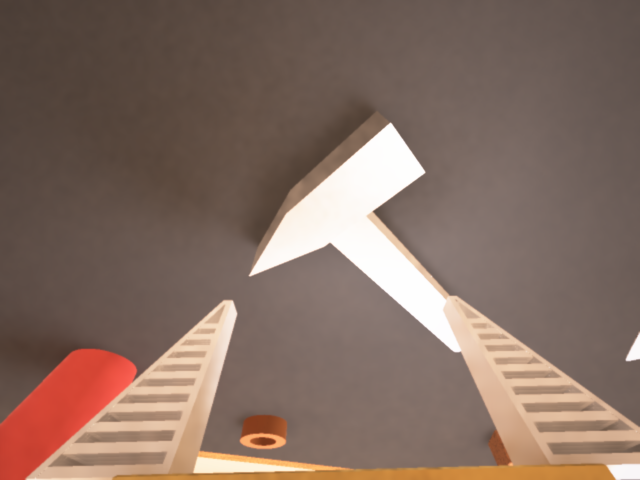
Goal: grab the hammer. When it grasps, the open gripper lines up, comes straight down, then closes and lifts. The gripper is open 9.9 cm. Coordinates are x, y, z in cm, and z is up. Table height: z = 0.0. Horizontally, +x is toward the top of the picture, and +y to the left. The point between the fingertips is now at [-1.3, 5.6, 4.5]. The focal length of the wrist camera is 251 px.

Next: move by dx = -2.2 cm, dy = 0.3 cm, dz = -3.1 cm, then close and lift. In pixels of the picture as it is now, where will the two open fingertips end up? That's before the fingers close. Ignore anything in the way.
[250, 289] and [409, 286]

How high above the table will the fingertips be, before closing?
1.3 cm

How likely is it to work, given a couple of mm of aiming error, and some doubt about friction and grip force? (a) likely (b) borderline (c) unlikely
c
